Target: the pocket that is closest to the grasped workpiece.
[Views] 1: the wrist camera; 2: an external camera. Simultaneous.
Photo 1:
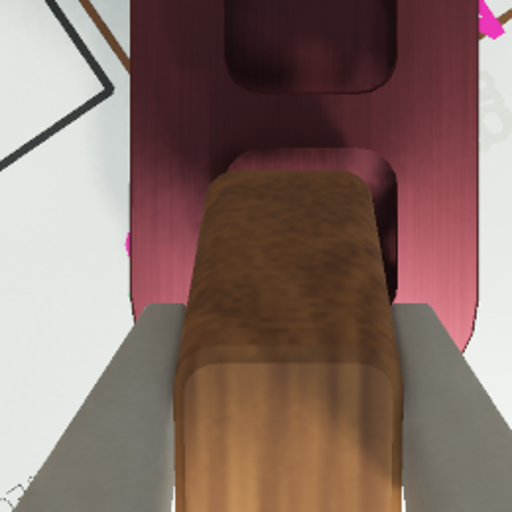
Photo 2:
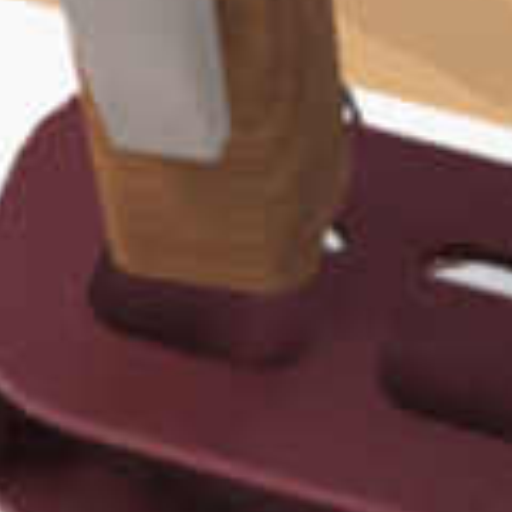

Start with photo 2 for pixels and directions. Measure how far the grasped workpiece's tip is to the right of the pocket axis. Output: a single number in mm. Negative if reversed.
0.8

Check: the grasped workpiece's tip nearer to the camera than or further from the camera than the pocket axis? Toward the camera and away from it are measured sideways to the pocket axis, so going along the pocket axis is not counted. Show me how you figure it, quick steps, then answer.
Photo 2: tip at x=233, y=212, pocket at x=217, y=267
Photo 1: tip at x=288, y=244, pocket at x=310, y=235
Let g be the gap along the axis, d the offset away from photo 2's camera, and s the offset to the right in photo 2
s ≈ 0.8 mm
In photo 2 it looks 4.8 mm out along the axis: 0.63 g + 0.78 d = 4.8
In photo 1 it looks -2.5 mm across the axis (right is positive): -0.99 d - 0.13 s = -2.5
Solving: g = 4.6 mm, d = 2.4 mm
Final answer: further

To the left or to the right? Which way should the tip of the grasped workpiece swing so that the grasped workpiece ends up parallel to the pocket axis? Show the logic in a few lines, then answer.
Tip at x=233, y=212
10 mm back along its center line: x=220, y=133
If it were straight, that would be at x=241, y=137
The difference has a component of 21.7 px to the left
At about 11.82 px/mm, that's 21.7 / 11.82 = 1.8 mm
Its tail end leans asin(1.8 / 10) = 10° that way, so its tip points to the right
Final answer: left

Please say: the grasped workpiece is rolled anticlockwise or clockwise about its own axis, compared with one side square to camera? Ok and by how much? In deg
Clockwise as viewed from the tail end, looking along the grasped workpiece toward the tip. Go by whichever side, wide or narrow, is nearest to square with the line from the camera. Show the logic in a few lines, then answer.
Across its tip, its midline runs from x=143, y=200 to x=324, y=225
Square to the camera, that would run from x=139, y=227 to x=326, y=197
So it's rolled about 23° clockwise
Final answer: clockwise, 23°

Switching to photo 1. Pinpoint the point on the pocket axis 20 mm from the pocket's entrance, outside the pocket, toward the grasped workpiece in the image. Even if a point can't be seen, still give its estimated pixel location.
x=314, y=292

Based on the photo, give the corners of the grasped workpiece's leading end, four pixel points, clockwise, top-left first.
x=213, y=174, x=363, y=174, x=361, y=313, x=215, y=313

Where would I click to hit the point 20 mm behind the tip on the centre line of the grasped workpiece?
x=288, y=344

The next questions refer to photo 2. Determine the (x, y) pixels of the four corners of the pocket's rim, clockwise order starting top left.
x=142, y=155, x=357, y=213, x=296, y=384, x=73, y=322

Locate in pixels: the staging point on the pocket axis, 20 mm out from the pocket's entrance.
x=234, y=116

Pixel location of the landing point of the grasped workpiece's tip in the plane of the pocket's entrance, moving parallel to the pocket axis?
x=229, y=246

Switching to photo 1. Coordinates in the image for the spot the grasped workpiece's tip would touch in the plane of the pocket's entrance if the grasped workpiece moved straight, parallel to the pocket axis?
x=288, y=233
